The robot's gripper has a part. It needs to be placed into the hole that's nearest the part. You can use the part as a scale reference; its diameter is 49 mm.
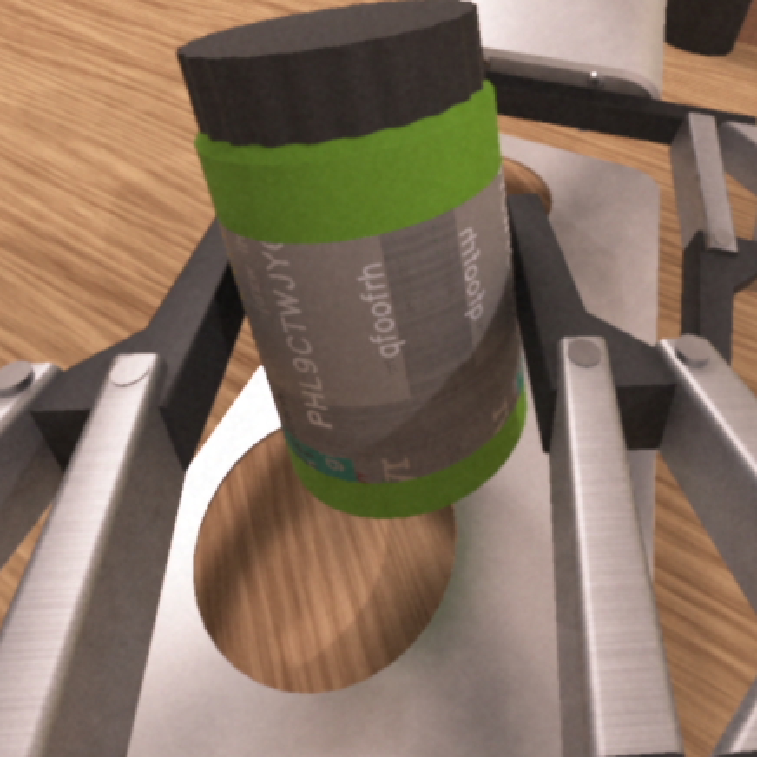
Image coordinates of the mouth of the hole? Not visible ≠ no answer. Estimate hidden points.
[330, 526]
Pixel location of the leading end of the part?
[410, 415]
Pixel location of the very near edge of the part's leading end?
[404, 515]
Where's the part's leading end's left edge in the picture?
[302, 432]
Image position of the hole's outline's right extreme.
[456, 525]
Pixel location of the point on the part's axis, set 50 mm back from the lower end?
[367, 200]
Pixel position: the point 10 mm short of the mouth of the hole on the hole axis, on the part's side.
[330, 503]
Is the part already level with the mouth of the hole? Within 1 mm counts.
no
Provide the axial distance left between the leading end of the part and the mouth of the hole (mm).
27.8 mm
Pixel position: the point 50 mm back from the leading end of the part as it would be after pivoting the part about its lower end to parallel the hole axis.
[431, 235]
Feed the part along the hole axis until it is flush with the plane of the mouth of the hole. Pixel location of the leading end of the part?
[401, 484]
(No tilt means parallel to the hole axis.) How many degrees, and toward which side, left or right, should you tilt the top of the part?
13 degrees, right
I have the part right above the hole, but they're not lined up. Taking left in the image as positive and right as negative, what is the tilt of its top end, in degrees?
13°
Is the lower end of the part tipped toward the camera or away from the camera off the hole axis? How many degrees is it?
toward, 13°
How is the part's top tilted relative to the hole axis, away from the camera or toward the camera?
away
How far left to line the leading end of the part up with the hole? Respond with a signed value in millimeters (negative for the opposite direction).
15.4
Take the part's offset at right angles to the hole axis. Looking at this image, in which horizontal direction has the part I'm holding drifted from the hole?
To the right.
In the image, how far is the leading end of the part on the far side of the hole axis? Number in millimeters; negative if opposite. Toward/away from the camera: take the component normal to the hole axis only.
9.0
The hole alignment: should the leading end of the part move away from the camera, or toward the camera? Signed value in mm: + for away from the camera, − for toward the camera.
-9.0
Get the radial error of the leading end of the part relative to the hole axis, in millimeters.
17.8 mm
